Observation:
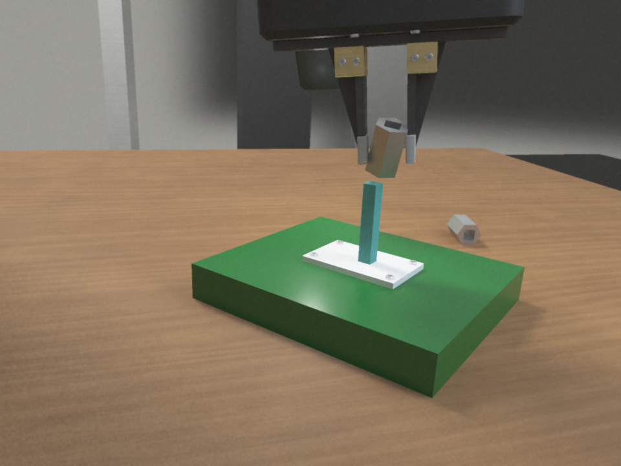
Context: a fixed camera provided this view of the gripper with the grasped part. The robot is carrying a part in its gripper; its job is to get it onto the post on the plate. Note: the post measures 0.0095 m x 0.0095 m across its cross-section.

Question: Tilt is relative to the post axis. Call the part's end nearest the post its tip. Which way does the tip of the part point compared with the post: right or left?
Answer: Left

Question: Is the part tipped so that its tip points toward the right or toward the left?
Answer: Its tip points toward the left.

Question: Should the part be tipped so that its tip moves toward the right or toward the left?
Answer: Its tip should move toward the right.

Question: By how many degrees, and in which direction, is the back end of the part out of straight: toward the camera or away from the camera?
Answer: 17°, toward the camera

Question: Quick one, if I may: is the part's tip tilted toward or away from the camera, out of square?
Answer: Away

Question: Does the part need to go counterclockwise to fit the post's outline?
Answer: No

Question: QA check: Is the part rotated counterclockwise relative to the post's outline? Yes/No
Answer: Yes

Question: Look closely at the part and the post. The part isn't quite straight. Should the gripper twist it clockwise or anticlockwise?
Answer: clockwise

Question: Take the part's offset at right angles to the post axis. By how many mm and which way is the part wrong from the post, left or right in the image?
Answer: 4 mm right

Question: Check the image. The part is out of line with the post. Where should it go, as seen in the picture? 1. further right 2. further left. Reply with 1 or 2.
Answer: 2

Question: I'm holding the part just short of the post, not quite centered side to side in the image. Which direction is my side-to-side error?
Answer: Rightward.
